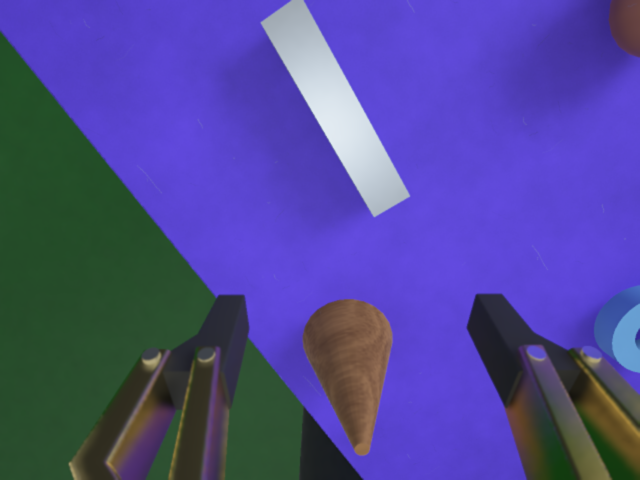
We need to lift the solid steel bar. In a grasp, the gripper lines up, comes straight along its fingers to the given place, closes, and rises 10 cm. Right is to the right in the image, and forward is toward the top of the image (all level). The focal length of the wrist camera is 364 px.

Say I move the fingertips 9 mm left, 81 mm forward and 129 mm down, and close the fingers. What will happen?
It's held firmly, and lifts cleanly.

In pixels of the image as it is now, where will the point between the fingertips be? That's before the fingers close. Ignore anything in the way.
(327, 100)
